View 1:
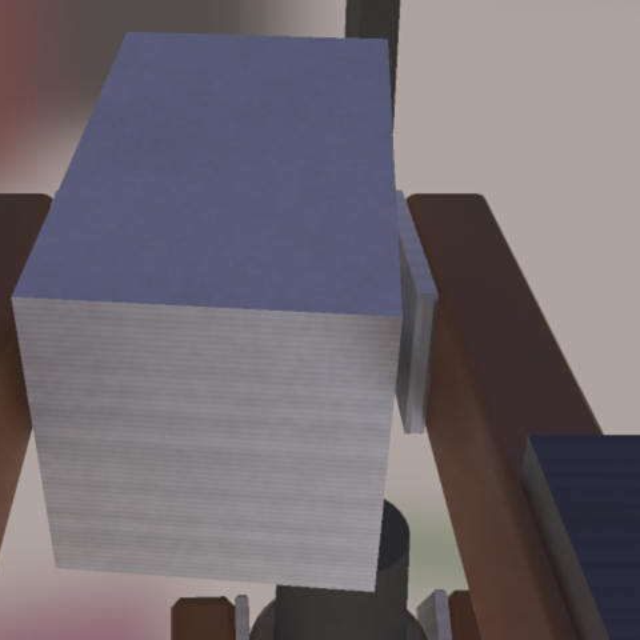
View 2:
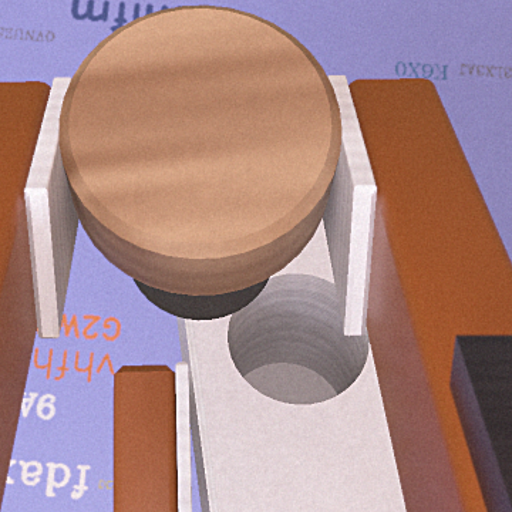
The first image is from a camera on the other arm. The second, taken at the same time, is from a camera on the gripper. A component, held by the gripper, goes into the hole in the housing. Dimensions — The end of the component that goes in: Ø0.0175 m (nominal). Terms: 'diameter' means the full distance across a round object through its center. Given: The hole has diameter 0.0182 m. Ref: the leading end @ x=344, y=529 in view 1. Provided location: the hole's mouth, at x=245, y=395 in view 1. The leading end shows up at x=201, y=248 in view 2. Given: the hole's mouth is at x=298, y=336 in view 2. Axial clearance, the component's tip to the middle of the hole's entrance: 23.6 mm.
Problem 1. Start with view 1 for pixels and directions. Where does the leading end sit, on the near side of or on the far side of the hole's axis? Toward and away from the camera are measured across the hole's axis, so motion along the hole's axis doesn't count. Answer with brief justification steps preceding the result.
View 1: leading end at x=344, y=529, hole at x=245, y=395
View 2: leading end at x=201, y=248, hole at x=298, y=336
Let g be the gap along the axis, d the offset away from view 1's camera, and s the offset to the right in view 1
s ≈ 12.3 mm
In view 1 it looks 16.9 mm out along the axis: 0.74 g - 0.68 d + 0.05 s = 16.9
In view 2 it looks 7.7 mm out along the axis: 0.41 g + 0.87 d - 0.27 s = 7.7
Solving: g = 23.5 mm, d = 1.6 mm
Answer: far side

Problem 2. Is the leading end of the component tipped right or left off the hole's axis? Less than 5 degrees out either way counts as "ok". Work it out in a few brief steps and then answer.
Leading end at x=344, y=529
10 mm back along its center line: x=341, y=588
If it were straight, that would be at x=340, y=580
The difference has a component of 1.0 px right
At about 7.66 px/mm, that's 1.0 / 7.66 = 0.1 mm
Its rear end leans asin(0.1 / 10) = 1° that way, so its leading end points left
Answer: ok

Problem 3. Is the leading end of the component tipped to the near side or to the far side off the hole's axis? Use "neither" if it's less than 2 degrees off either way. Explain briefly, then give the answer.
Leading end at x=344, y=529
10 mm back along its center line: x=341, y=588
If it were straight, that would be at x=340, y=580
The difference has a component of 8.5 px to the near side
At about 6.29 px/mm, that's 8.5 / 6.29 = 1.4 mm
Its rear end leans asin(1.4 / 10) = 8° that way, so its leading end points to the far side
Answer: far side

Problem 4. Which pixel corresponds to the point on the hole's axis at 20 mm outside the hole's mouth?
x=246, y=514

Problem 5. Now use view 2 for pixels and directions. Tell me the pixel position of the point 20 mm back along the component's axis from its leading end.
x=200, y=173

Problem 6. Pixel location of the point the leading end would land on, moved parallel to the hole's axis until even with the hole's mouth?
x=201, y=335

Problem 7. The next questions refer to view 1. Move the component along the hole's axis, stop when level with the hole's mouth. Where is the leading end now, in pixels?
x=354, y=391
